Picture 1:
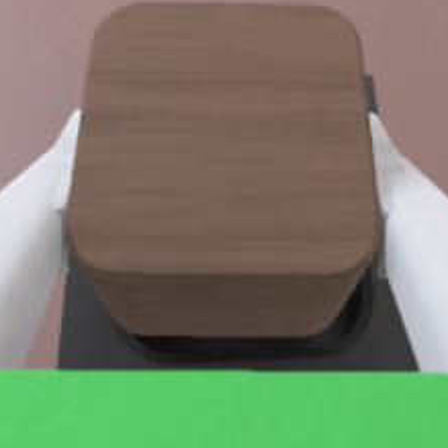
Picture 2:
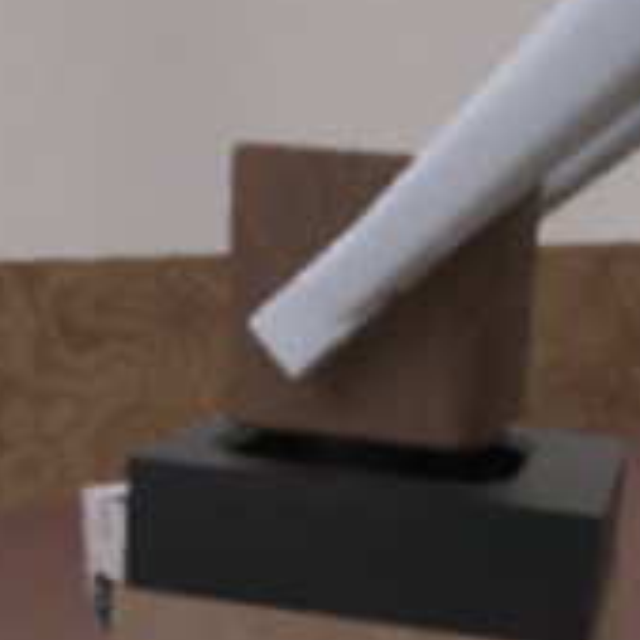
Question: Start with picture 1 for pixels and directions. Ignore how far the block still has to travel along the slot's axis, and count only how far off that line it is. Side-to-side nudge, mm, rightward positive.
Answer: 2.8 mm

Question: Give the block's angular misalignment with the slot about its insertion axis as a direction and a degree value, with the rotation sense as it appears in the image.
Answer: clockwise 2 deg

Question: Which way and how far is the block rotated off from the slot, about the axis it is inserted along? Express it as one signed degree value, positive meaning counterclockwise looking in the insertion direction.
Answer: -2°
